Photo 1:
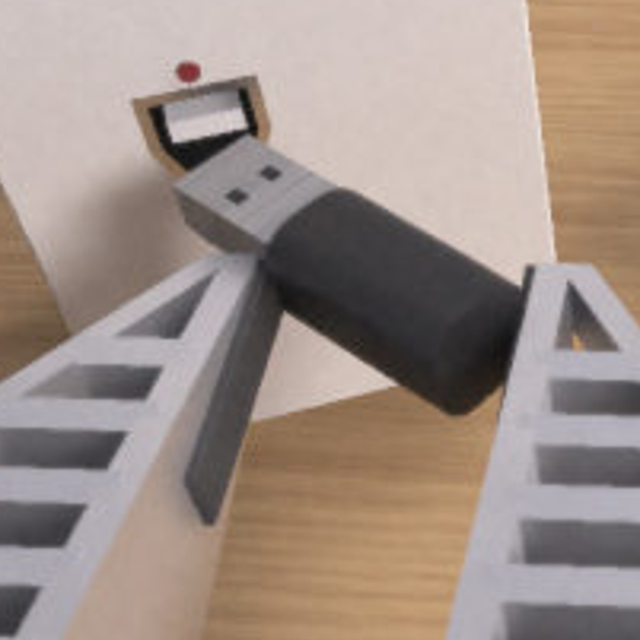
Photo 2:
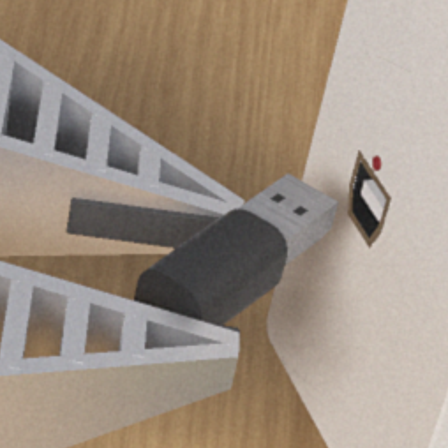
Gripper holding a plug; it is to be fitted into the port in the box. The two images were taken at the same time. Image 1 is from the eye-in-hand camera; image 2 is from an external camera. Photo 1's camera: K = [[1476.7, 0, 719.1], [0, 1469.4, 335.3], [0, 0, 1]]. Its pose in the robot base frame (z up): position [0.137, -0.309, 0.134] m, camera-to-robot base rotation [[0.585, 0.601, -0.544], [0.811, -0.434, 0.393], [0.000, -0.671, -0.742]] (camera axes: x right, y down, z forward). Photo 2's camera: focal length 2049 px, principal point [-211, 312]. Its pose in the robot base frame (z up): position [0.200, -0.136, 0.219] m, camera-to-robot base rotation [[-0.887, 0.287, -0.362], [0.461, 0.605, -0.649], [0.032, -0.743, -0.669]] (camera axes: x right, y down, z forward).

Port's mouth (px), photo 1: [208, 131]
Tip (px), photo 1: [219, 190]
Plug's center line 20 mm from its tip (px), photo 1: [385, 291]
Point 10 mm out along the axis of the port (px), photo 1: [222, 203]
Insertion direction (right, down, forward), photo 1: [-0.34, -0.70, 0.63]
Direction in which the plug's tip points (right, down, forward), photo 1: [-0.80, -0.44, 0.41]
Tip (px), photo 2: [308, 208]
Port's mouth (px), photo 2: [366, 202]
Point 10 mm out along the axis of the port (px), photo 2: [296, 210]
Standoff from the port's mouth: 8.3 mm
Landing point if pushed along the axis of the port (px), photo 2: [366, 202]
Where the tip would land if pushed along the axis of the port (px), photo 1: [207, 131]
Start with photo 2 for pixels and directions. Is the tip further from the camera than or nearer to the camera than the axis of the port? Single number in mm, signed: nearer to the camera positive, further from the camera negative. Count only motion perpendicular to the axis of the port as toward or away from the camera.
0.0
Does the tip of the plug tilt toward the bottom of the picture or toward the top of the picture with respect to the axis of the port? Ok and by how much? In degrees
21 deg up
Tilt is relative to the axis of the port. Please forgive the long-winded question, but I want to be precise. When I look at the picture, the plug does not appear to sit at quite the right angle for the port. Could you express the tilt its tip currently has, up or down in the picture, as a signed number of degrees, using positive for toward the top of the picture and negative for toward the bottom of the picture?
+21°
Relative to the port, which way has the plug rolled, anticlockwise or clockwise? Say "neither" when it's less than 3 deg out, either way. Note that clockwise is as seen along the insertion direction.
neither
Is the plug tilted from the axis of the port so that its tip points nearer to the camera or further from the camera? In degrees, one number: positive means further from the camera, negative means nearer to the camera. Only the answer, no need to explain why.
26
